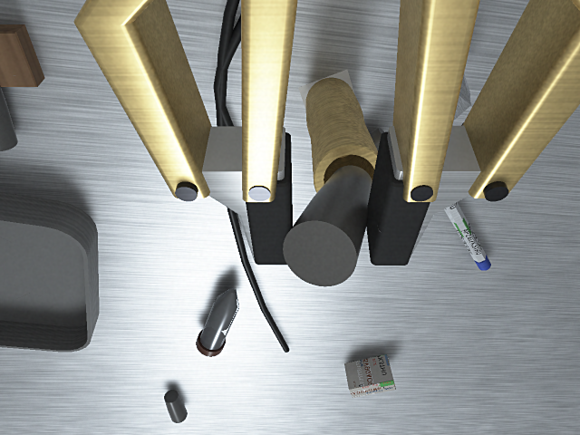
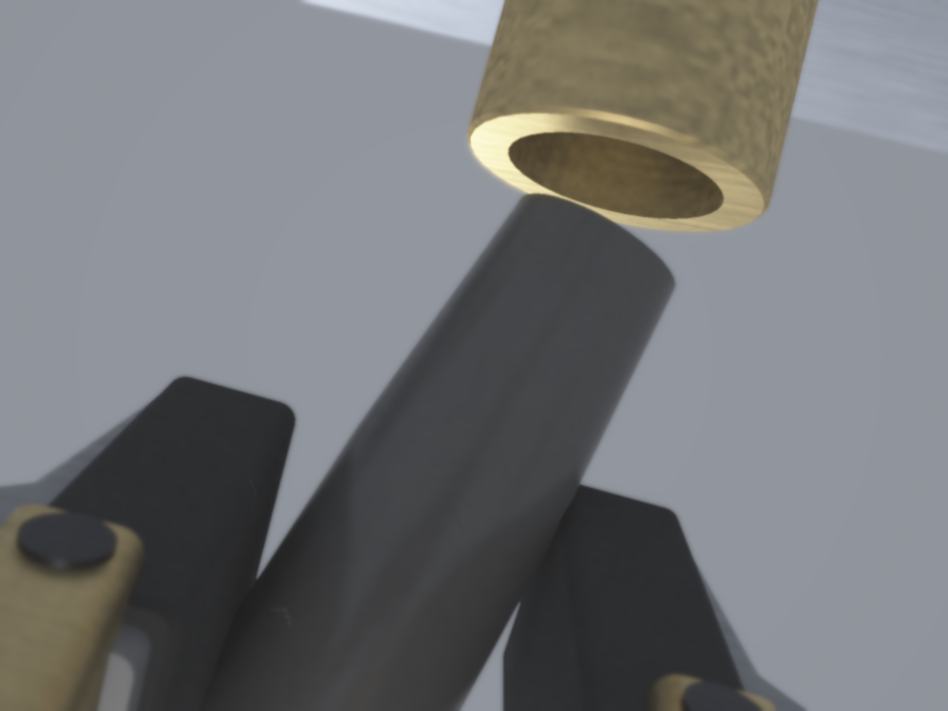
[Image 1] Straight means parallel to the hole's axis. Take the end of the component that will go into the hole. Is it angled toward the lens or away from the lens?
Away from the lens
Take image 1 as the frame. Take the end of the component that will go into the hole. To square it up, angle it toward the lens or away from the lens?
Toward the lens
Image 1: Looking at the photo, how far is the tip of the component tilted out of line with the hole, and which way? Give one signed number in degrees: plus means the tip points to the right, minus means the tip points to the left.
15°
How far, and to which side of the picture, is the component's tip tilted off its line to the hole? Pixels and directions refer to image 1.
15° to the right
